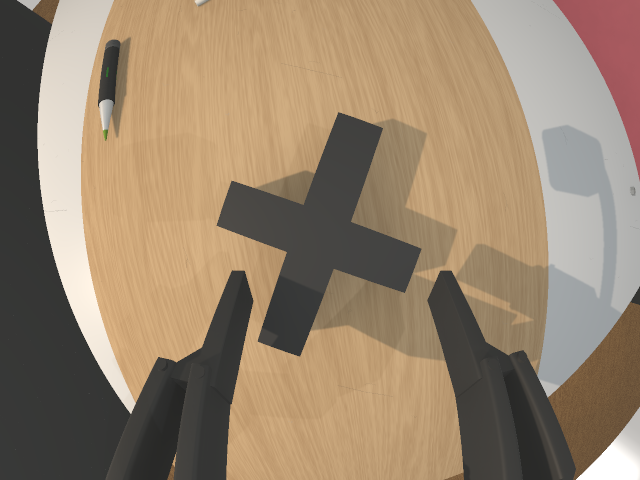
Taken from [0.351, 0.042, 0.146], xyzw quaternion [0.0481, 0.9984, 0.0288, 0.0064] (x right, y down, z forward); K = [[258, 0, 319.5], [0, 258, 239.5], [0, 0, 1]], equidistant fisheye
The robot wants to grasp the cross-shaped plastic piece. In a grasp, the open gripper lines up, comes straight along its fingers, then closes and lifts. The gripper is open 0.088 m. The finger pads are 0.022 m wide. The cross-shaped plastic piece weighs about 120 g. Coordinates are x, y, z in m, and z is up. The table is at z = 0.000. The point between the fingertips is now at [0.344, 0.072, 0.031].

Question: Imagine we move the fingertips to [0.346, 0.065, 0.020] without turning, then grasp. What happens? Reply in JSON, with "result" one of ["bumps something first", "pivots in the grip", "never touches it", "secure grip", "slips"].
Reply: {"result": "secure grip"}

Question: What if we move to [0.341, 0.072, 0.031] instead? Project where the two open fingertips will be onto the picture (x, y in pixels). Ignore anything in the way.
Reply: [253, 286] and [437, 285]

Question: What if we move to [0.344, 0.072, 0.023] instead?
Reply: [253, 283] and [427, 283]

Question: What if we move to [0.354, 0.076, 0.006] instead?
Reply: [245, 284] and [399, 285]

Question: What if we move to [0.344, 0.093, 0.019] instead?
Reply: [261, 318] and [424, 317]

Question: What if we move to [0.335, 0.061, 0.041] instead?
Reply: [259, 265] and [459, 264]

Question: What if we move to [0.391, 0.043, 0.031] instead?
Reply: [159, 235] and [331, 236]

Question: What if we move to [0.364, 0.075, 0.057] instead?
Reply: [186, 311] and [412, 317]
